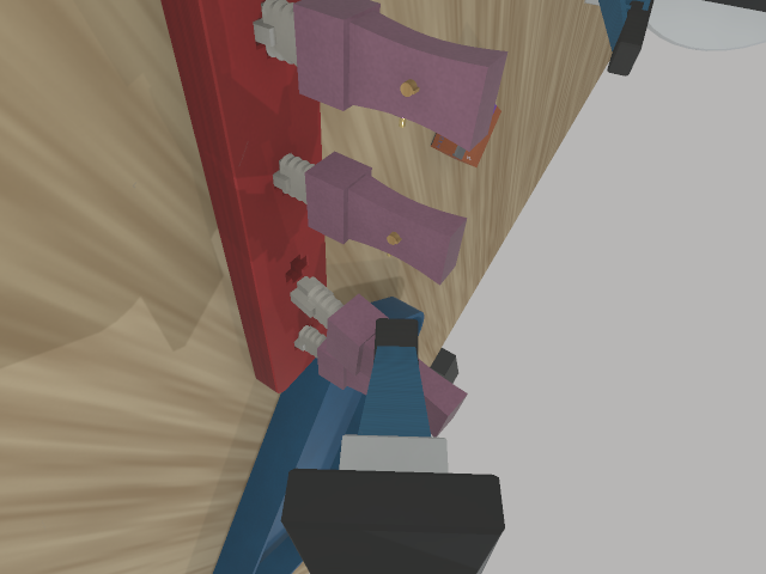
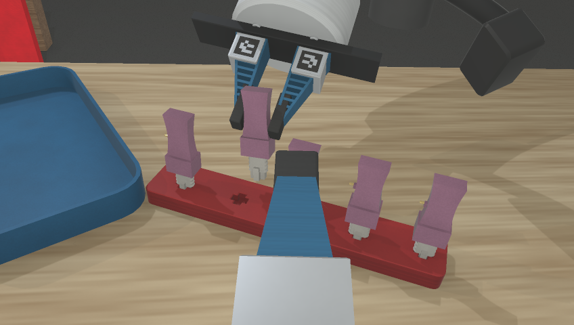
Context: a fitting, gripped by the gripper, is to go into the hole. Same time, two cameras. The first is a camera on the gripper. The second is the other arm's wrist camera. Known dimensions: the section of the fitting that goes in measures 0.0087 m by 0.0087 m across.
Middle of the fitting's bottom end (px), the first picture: (301,287)
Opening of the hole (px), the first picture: (297,269)
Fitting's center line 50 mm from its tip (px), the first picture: (438,406)
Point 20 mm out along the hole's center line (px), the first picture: (349,298)
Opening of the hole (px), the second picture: (239,198)
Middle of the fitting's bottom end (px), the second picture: (258,177)
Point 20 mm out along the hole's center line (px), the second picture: (239,172)
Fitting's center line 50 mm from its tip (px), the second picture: (256,96)
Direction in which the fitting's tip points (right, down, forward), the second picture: [-0.01, 0.88, 0.47]
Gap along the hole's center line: 10.7 mm
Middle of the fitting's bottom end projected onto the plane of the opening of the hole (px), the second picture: (258,191)
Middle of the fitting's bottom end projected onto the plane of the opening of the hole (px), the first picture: (272,271)

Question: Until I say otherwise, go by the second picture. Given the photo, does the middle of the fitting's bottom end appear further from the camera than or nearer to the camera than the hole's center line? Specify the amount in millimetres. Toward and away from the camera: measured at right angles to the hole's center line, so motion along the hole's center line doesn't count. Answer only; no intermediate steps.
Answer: Further, 6.6 mm

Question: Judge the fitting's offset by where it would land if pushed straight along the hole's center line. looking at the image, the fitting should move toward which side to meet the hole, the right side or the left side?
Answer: the left side

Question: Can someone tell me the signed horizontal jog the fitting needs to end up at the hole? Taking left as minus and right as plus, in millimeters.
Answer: -10.8 mm

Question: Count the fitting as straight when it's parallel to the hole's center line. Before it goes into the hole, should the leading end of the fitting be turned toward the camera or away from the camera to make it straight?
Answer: away

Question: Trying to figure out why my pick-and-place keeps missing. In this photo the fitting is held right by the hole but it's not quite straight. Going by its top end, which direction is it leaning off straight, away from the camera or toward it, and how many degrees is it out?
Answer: Away from the camera, 10°
